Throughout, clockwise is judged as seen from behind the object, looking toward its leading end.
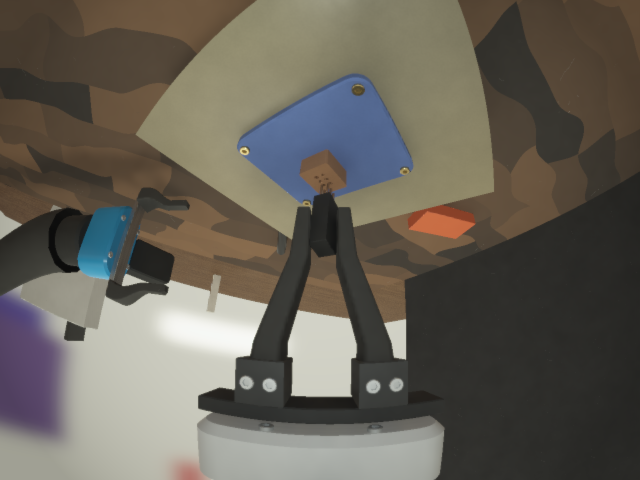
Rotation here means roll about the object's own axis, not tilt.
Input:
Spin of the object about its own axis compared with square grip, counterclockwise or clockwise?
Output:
counterclockwise
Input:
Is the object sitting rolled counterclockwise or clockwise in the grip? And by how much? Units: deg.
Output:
counterclockwise, 23.0°
